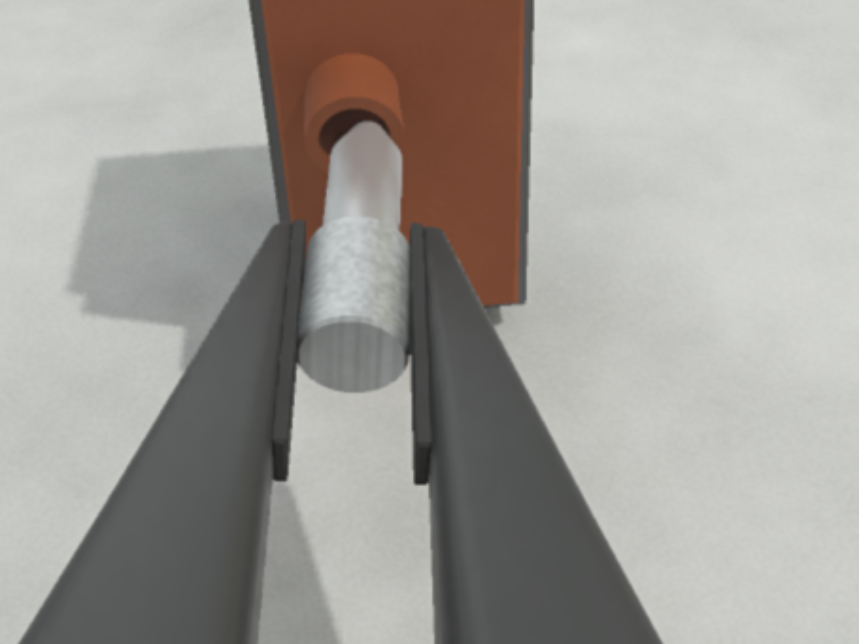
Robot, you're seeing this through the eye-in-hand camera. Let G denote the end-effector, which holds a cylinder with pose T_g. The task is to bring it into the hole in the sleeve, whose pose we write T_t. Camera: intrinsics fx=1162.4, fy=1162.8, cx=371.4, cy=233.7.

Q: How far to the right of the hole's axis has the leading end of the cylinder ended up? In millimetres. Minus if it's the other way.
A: 2

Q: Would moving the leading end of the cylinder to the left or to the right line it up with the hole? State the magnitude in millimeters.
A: 2 mm left

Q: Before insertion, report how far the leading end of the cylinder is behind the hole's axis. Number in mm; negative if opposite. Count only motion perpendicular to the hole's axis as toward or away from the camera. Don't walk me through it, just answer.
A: -3

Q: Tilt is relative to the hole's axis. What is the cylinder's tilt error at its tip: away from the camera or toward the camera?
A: The tip is off by 3° toward the camera.

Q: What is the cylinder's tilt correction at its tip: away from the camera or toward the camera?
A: The tip needs 3° away from the camera.

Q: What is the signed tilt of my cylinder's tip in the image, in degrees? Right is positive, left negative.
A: 5°
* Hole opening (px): (354, 139)
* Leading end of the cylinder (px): (368, 134)
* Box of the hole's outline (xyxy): [318, 108, 390, 168]
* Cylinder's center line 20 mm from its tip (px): (361, 222)
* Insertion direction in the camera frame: [-0.05, -0.62, 0.78]
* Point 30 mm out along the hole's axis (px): (363, 263)
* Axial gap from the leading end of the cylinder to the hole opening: 3 mm
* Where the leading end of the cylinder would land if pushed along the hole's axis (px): (367, 124)
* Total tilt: 6°
